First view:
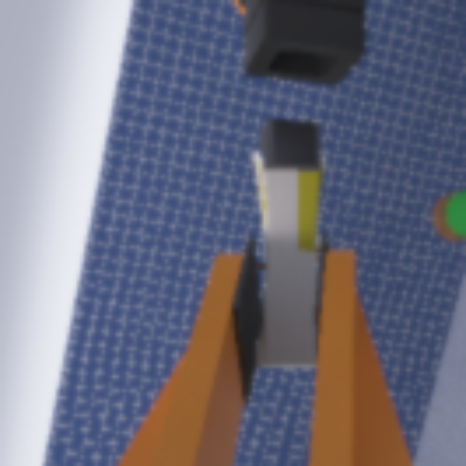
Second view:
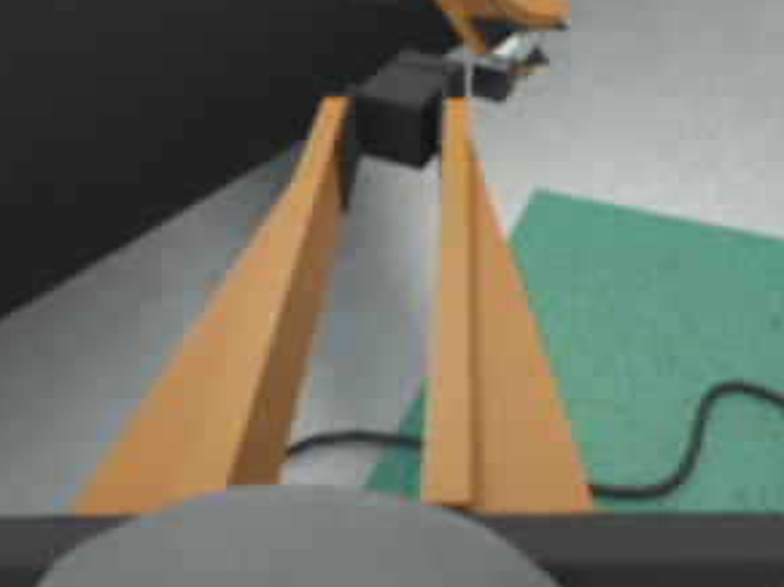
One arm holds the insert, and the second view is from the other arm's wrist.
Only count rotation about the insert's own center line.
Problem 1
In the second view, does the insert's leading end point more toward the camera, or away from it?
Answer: toward
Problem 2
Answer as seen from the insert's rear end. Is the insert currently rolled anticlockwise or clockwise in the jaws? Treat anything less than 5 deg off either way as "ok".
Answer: clockwise
